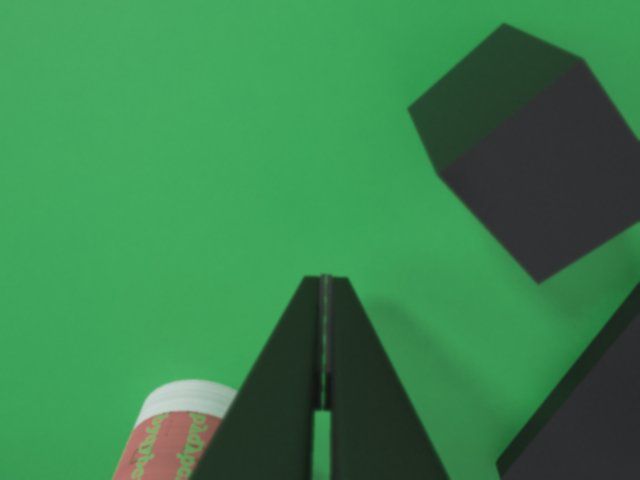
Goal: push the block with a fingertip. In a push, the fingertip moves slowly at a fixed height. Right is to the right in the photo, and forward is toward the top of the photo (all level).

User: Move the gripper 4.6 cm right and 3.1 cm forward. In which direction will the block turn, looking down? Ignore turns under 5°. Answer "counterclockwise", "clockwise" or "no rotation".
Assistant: counterclockwise
